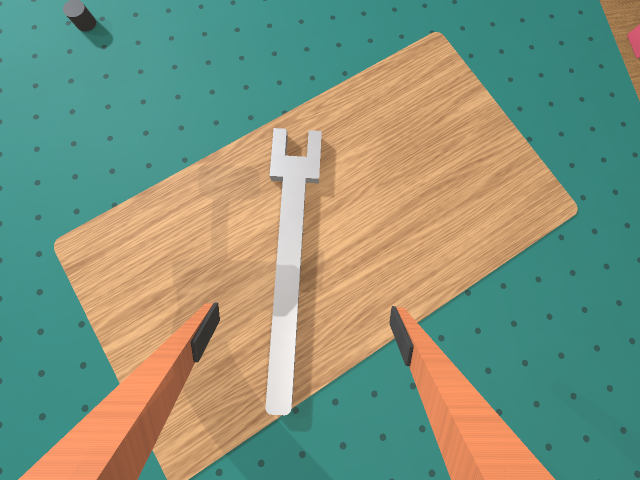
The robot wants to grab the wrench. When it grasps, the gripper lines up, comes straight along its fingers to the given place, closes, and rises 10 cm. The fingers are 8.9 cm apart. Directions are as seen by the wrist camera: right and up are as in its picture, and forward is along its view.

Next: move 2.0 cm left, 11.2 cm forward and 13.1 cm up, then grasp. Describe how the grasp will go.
The fingers miss it, and close on air.
